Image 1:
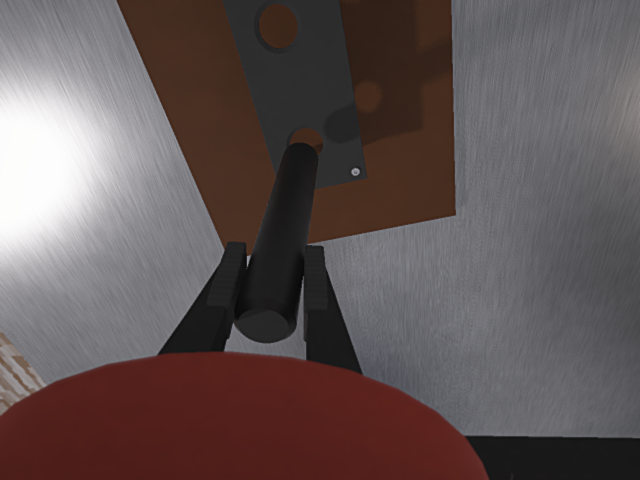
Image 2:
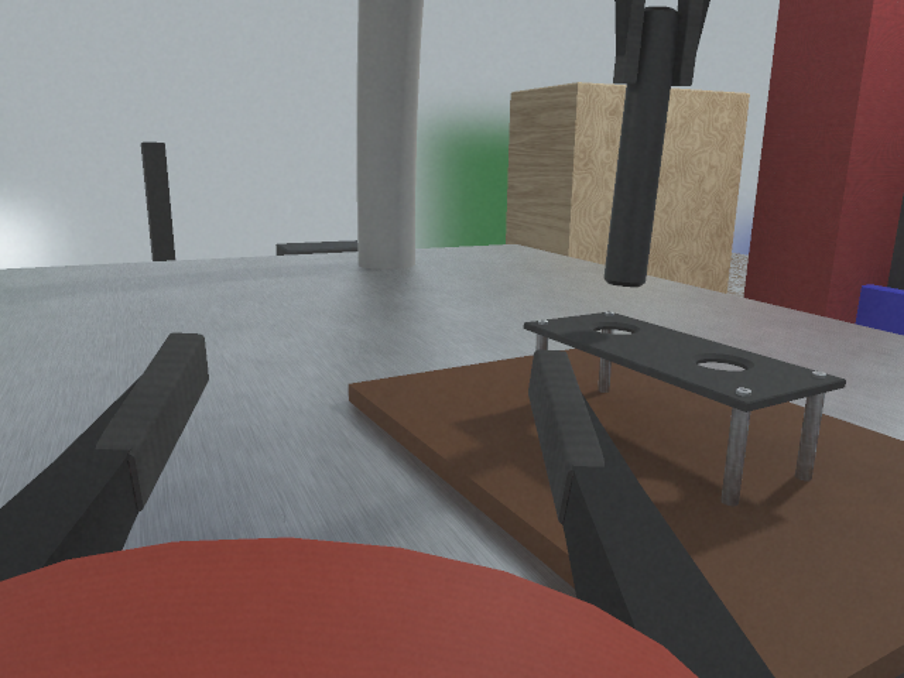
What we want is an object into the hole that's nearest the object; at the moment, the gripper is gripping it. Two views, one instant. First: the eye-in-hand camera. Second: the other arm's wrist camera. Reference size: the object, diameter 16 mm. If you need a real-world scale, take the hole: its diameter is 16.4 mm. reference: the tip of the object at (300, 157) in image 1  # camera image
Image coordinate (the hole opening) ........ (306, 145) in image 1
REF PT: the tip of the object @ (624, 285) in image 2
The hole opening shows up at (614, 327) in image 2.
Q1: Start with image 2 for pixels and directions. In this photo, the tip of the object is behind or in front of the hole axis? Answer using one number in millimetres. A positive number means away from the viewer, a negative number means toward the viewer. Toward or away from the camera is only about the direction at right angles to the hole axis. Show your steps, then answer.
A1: Image 2: tip at (624, 285), hole at (614, 327)
Image 1: tip at (300, 157), hole at (306, 145)
Let g be the gap along the axis, d the offset away from image 2's camera, and s the offset to the right in image 2
s ≈ 2.4 mm
In image 2 it looks 16.9 mm out along the axis: 0.97 g + 0.23 d = 16.9
In image 1 it looks 5.4 mm out along the axis: 0.33 g + 0.82 d - 0.47 s = 5.4
Solving: g = 17.2 mm, d = 1.0 mm
Answer: 1.0

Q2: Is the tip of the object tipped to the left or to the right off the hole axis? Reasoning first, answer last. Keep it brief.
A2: Tip at (624, 285)
50 mm back along its center line: (640, 152)
If it were straight, that would be at (634, 151)
The difference has a component of 6.2 px to the right
At about 2.77 px/mm, that's 6.2 / 2.77 = 2.2 mm
Its back end leans asin(2.2 / 50) = 3° that way, so its tip points to the left
Answer: Left

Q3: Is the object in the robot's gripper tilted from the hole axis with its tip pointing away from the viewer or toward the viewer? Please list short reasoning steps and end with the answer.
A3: If it were straight, the object would be seen about 80° from end-on
It's seen about 84° from end-on
Its back end leans 84 - 80 = 4° away from the viewer, so its tip points toward the viewer
Answer: Toward

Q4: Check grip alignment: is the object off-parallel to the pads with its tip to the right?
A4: No
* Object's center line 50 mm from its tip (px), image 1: (287, 217)
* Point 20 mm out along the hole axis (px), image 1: (306, 161)
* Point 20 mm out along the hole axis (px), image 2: (618, 277)
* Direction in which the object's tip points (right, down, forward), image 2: [-0.07, 0.98, 0.20]
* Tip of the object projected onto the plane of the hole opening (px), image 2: (620, 327)
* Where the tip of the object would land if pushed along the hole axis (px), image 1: (301, 144)
